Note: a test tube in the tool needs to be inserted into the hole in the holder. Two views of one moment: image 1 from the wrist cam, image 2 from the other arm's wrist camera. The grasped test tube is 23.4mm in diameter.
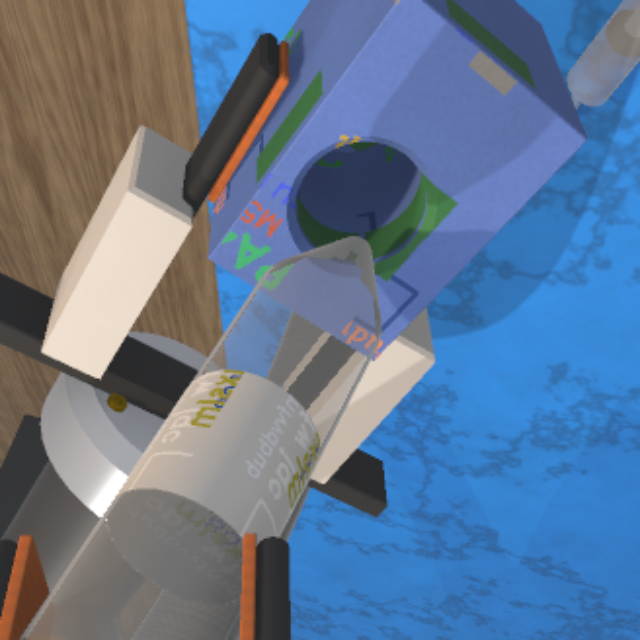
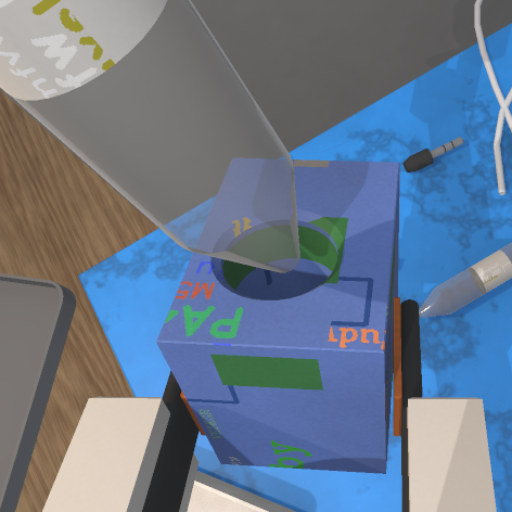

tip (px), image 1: (356, 250)
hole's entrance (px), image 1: (361, 211)
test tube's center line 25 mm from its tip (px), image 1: (309, 329)
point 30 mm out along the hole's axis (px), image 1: (370, 307)
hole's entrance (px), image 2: (278, 251)
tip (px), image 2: (286, 260)
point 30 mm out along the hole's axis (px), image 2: (249, 114)
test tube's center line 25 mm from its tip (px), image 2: (214, 176)
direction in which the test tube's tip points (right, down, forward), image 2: [0.30, 0.41, 0.86]
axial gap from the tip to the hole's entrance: 3 mm
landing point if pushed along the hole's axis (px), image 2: (288, 270)
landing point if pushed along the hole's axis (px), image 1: (355, 242)
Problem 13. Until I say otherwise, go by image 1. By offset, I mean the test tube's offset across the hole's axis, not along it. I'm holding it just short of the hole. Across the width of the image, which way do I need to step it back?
To the right.
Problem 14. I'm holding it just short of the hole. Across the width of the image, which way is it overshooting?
To the left.
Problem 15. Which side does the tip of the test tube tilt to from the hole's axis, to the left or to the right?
right
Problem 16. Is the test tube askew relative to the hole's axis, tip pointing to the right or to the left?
right
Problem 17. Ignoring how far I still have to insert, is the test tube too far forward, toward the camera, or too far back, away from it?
It's too far back.
